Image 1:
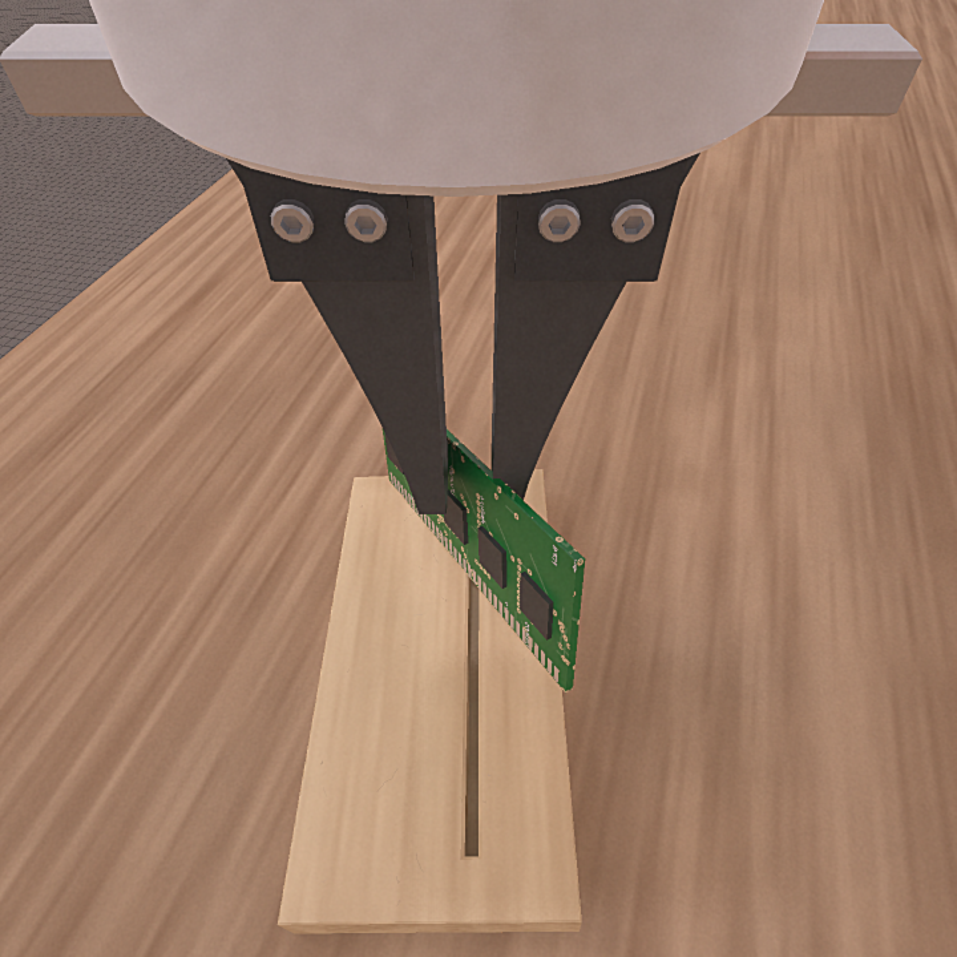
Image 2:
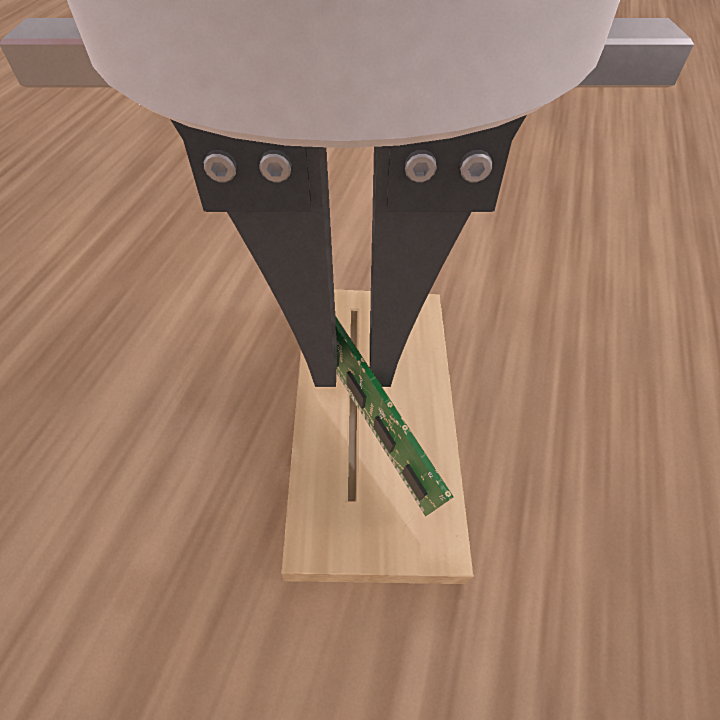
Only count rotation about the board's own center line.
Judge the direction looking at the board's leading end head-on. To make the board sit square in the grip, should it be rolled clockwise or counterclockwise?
Counterclockwise
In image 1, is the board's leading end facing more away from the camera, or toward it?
Away
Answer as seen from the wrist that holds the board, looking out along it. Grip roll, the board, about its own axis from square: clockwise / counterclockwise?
Counterclockwise
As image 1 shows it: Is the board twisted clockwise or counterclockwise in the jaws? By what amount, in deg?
Counterclockwise, 31°
